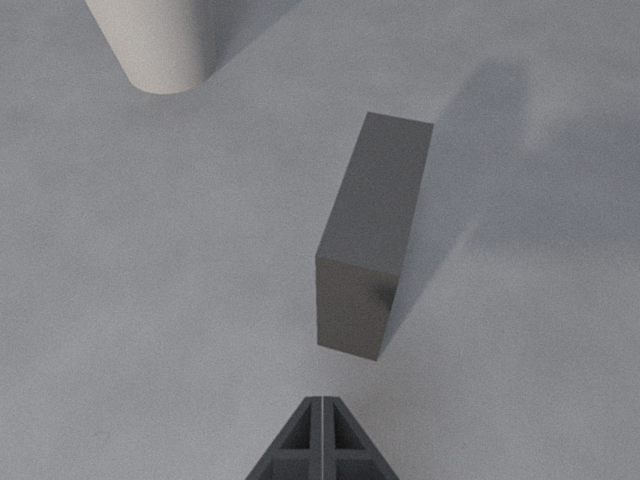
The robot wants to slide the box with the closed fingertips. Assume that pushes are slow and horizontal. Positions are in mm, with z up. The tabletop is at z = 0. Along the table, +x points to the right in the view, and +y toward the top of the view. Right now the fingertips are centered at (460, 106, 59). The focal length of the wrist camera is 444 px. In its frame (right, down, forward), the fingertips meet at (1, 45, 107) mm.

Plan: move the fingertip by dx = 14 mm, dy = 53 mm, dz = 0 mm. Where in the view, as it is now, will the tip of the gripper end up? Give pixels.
(366, 244)

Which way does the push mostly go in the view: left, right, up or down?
up

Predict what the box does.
It slides along with almost no turn.
